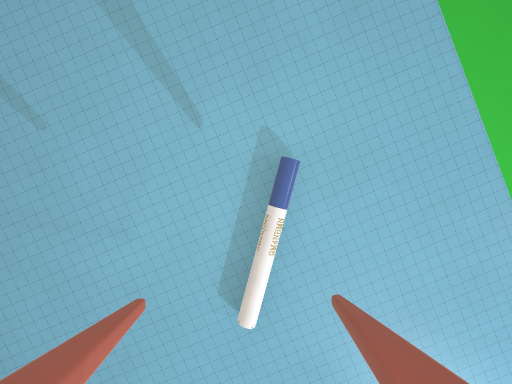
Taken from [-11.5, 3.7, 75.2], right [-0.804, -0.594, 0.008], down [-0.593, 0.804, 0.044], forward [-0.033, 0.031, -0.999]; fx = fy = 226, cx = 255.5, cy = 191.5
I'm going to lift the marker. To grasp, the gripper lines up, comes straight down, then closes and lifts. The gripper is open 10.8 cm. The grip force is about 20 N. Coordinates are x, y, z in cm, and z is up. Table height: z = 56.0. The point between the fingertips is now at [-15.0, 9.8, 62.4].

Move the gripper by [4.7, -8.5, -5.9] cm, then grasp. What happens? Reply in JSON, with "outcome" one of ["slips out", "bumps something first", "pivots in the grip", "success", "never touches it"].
{"outcome": "never touches it"}

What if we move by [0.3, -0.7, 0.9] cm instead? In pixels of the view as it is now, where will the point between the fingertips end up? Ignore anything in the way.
[241, 296]

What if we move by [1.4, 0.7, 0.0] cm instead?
[211, 297]

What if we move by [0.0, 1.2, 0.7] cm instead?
[225, 326]

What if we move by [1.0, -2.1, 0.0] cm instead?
[245, 263]

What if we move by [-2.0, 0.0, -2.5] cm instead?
[264, 300]

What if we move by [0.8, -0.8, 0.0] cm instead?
[236, 282]
